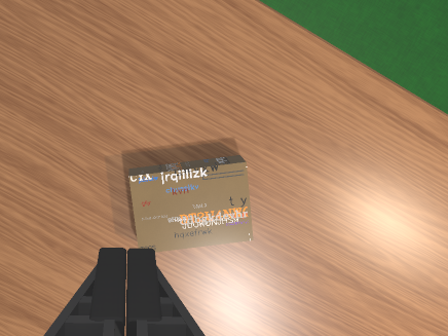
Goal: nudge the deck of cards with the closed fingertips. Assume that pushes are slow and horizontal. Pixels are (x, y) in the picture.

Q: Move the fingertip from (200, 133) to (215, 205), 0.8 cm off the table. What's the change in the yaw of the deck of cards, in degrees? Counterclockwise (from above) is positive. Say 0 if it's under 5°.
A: -32
